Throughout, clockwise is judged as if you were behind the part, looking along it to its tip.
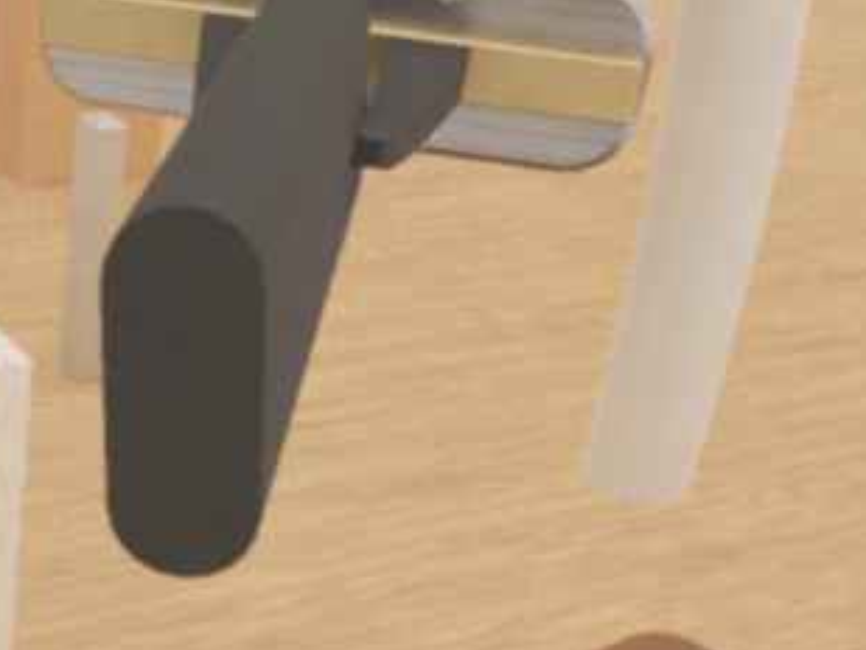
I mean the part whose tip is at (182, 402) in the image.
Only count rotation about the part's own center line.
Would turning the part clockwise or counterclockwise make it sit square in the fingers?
Counterclockwise
